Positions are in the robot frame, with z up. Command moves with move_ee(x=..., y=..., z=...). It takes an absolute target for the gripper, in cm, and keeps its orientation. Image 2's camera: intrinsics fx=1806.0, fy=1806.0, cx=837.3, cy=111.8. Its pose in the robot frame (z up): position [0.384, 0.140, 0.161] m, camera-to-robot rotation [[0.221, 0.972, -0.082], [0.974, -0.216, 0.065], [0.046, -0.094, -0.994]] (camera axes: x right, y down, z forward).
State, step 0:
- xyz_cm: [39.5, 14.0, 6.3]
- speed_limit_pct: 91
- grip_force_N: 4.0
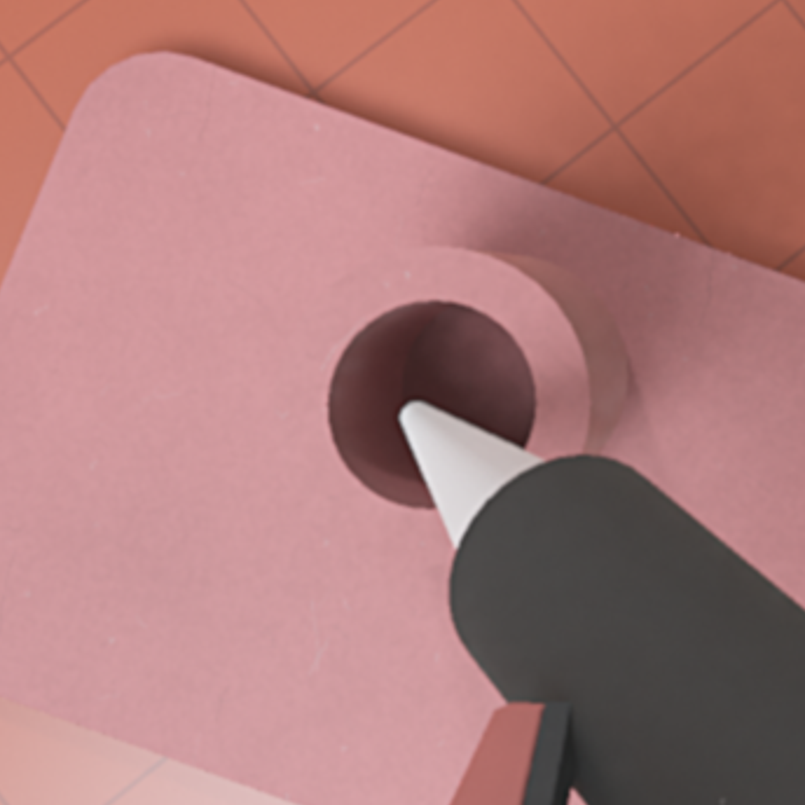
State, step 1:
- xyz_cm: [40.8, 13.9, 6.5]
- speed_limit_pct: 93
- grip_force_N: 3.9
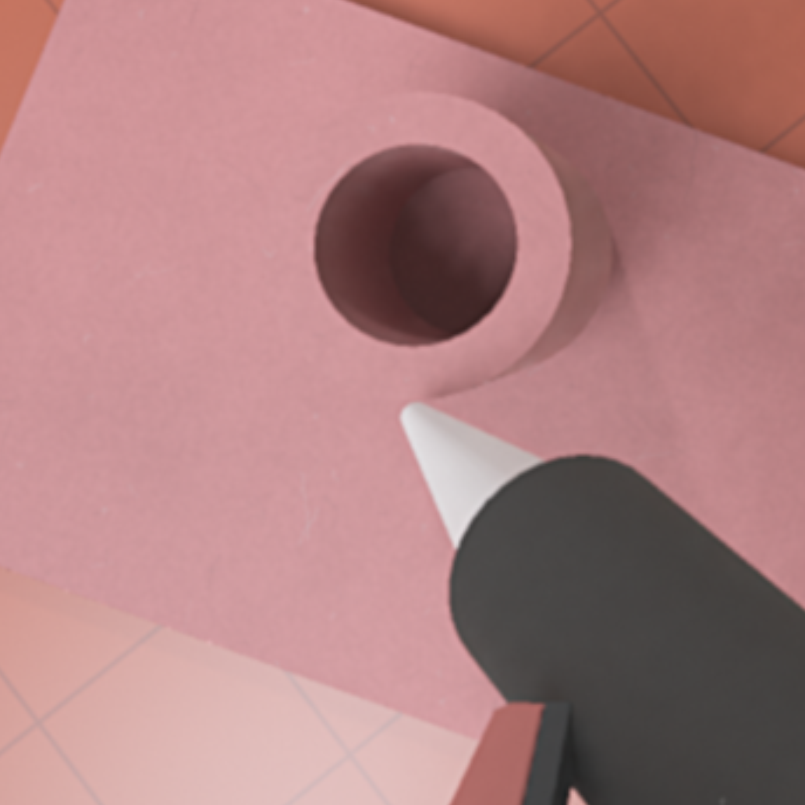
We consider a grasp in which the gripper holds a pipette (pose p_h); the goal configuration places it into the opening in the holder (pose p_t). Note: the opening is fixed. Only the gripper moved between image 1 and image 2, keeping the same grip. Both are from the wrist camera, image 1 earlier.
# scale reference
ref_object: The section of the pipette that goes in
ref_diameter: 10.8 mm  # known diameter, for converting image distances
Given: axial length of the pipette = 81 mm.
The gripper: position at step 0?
[39.5, 14.0, 6.3]
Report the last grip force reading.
3.9 N
